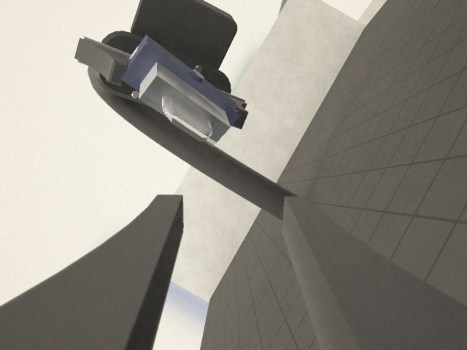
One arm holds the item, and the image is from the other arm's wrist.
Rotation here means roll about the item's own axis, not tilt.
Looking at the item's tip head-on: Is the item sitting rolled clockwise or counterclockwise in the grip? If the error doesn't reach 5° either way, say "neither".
Clockwise
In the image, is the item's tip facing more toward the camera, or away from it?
Toward
